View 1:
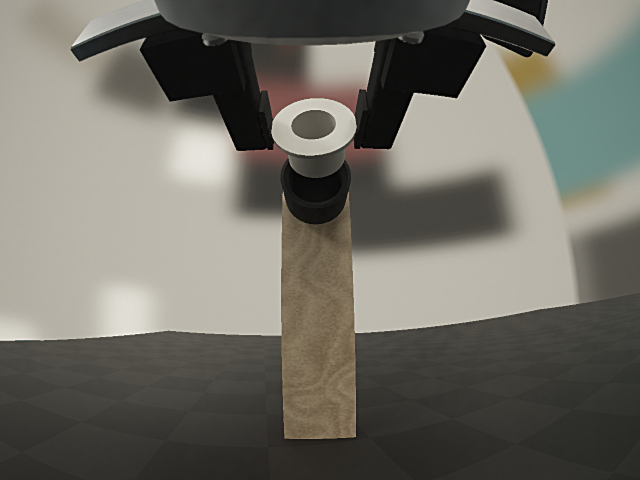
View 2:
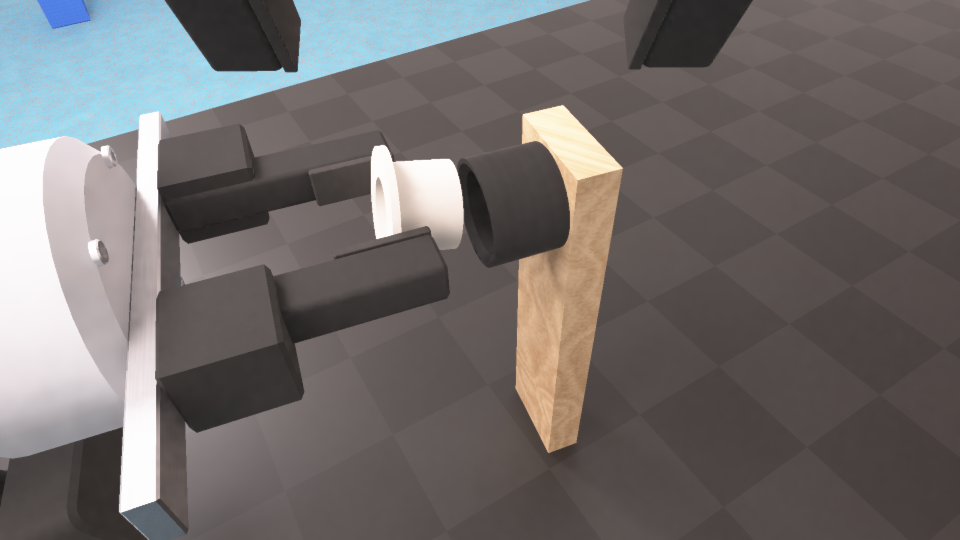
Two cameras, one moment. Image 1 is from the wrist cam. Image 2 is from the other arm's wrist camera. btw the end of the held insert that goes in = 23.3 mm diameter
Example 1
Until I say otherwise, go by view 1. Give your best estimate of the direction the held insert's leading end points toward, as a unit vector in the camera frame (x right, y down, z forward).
[0.06, 0.41, 0.91]

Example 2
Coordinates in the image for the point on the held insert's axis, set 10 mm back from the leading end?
(315, 139)

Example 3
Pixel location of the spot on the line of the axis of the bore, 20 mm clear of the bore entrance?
(315, 149)

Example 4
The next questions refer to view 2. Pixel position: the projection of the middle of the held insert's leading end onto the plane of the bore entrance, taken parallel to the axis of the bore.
(474, 197)

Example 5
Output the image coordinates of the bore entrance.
(474, 213)

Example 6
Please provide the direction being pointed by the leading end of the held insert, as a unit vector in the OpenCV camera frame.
[0.95, -0.11, 0.29]

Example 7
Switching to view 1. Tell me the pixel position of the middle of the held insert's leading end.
(316, 155)

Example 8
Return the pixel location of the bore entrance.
(315, 175)

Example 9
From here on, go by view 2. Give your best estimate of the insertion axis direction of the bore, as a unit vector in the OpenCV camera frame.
[0.94, -0.27, 0.23]

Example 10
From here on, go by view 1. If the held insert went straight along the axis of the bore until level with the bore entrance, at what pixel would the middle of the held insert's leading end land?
(316, 163)

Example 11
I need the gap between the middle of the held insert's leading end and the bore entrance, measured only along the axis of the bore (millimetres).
6.8

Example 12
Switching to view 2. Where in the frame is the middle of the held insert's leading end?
(450, 204)

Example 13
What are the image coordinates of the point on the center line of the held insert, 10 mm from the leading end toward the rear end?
(412, 207)

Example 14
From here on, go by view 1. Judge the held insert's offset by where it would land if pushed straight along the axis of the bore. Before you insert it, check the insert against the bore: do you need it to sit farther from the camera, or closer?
Closer

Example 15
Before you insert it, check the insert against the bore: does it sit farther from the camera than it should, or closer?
Farther

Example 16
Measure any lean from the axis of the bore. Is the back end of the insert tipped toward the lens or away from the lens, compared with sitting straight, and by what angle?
Away from the lens, 9°

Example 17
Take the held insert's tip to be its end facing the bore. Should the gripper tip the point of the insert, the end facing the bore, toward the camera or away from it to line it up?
Away from it

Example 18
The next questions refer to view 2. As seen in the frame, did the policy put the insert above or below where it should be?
Above

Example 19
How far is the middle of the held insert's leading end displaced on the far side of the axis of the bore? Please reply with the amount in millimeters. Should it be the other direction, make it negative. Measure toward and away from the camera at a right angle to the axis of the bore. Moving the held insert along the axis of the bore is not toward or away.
-4.2

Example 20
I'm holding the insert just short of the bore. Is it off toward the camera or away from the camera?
It's off toward the camera.
